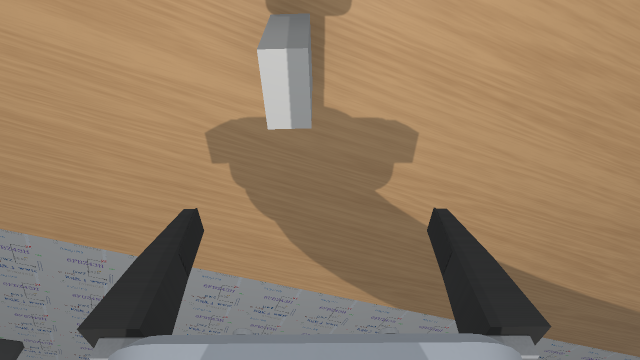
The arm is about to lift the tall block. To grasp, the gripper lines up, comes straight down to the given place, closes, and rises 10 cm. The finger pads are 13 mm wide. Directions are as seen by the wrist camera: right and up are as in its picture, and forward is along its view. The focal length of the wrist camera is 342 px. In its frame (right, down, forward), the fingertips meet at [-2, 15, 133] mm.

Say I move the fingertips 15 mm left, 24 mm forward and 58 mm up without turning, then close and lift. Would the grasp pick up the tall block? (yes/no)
no

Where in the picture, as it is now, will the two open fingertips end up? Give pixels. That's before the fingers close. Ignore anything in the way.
[185, 86] and [379, 86]

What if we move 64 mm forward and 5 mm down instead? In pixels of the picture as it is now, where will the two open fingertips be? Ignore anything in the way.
[239, 214] and [394, 214]

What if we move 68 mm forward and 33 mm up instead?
[241, 149] and [393, 149]
